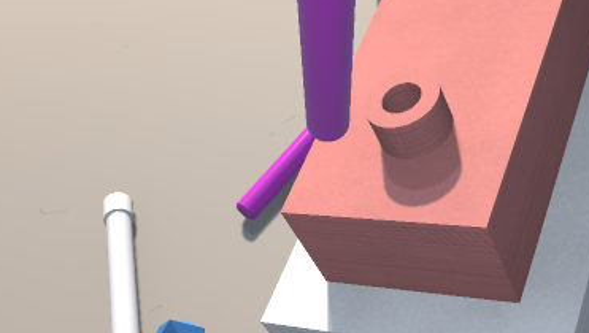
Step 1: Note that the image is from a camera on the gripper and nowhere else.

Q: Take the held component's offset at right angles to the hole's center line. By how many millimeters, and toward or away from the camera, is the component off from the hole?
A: 18 mm toward the camera.
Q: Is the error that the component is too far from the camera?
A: No
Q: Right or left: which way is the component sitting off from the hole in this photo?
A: left
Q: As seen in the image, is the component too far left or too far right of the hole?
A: Too far left
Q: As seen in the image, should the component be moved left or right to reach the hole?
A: Right
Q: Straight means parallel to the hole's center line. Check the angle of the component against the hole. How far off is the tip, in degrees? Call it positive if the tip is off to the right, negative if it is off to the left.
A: -11°
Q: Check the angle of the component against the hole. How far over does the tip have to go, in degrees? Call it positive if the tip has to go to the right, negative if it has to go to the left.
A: +11°
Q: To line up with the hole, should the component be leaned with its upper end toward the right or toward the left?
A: Its upper end should be leaned toward the left.
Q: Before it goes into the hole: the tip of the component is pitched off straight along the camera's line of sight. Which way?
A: Away from the lens
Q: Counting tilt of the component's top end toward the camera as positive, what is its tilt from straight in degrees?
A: 32°
